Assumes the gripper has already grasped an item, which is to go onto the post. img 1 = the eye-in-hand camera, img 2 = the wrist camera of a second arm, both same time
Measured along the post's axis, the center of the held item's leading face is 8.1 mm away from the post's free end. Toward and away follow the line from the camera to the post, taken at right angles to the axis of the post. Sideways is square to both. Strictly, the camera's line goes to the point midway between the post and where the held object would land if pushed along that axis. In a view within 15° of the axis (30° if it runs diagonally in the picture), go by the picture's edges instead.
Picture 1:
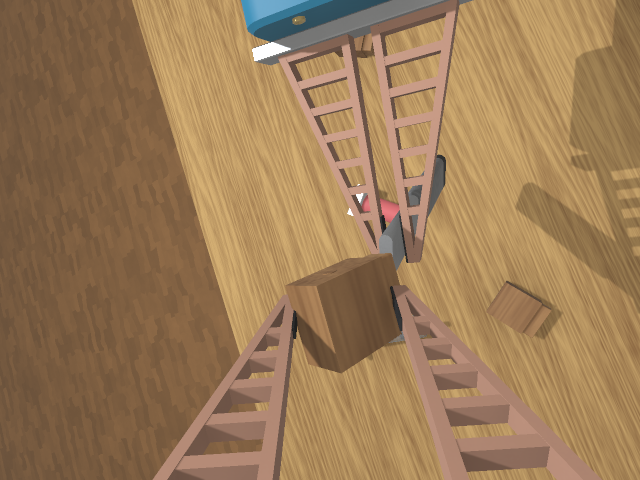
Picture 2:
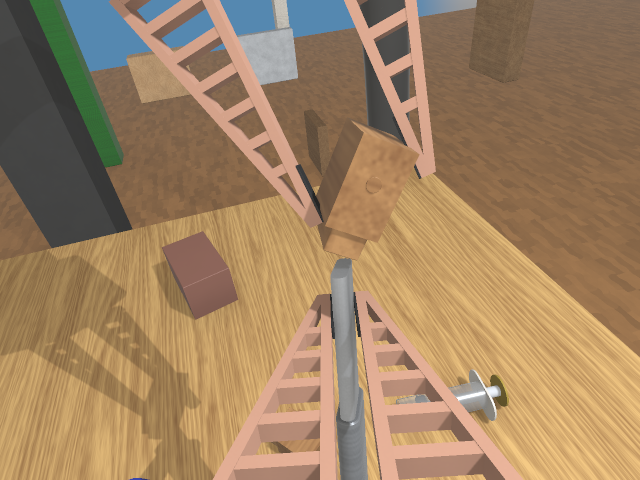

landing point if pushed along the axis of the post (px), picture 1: (393, 277)
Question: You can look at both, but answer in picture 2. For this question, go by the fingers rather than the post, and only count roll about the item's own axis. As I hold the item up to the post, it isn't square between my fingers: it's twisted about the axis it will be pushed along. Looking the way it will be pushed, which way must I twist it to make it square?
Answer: Clockwise
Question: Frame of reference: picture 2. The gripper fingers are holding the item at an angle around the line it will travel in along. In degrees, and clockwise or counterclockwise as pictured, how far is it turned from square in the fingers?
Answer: 16 degrees, counterclockwise
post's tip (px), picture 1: (386, 258)
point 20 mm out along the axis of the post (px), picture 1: (372, 280)
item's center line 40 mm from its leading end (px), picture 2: (380, 135)
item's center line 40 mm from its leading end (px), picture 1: (312, 327)
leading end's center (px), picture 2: (335, 238)
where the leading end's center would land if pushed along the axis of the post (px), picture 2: (336, 259)
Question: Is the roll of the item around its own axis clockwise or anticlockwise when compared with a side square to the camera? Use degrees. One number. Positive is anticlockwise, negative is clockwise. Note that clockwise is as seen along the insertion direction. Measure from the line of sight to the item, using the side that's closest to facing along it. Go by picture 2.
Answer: 17
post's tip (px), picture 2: (341, 267)
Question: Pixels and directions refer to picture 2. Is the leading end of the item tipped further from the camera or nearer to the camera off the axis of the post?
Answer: further
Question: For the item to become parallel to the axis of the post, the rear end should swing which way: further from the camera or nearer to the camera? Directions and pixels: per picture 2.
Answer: further
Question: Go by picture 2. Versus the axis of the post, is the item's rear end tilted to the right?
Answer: yes
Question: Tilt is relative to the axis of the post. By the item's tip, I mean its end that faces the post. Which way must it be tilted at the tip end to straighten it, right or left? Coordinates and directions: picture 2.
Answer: right
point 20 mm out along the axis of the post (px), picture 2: (337, 212)
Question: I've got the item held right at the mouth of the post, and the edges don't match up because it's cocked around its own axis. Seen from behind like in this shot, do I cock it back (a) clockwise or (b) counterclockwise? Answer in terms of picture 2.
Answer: a
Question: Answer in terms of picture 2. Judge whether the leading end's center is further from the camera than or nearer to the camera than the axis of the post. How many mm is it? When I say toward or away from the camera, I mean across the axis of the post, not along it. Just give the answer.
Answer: further, 8.8 mm
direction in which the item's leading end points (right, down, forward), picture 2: [-0.36, 0.86, 0.36]
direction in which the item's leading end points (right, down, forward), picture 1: [0.75, -0.28, 0.59]
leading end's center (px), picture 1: (389, 286)
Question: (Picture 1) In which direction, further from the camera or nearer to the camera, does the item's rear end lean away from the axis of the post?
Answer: further
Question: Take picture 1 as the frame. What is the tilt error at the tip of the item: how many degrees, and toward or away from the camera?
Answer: 11° toward the camera
